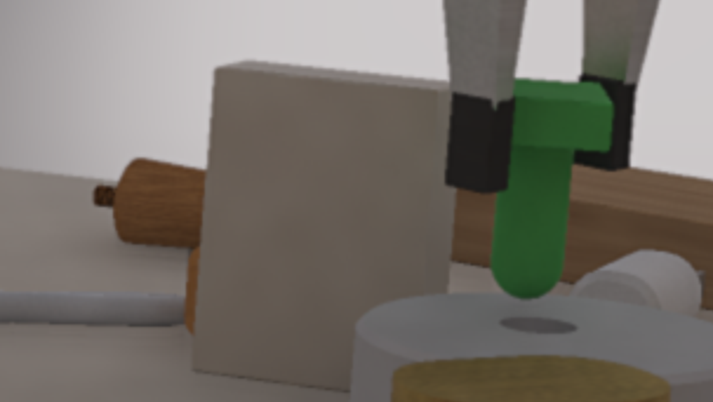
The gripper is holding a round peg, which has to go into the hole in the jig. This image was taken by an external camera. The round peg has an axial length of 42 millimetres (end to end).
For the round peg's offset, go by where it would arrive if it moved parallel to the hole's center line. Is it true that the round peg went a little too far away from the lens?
Yes

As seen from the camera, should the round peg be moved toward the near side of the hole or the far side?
near

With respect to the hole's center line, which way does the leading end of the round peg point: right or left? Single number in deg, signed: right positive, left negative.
-1

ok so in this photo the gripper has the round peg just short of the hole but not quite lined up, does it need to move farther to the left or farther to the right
farther to the right

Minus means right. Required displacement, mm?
-3.2 mm

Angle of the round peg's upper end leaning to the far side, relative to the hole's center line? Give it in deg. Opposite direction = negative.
-2

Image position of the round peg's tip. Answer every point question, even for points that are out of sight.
[524, 297]

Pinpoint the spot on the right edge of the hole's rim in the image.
[577, 328]

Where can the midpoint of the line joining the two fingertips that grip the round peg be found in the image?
[540, 176]

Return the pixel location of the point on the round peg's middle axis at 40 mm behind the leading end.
[541, 98]

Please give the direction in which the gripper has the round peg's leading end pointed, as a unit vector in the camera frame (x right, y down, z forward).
[-0.09, 0.99, 0.06]

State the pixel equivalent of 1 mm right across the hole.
5.1

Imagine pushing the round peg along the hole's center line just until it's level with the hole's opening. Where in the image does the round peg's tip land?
[522, 315]

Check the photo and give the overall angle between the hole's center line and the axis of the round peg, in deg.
2 degrees
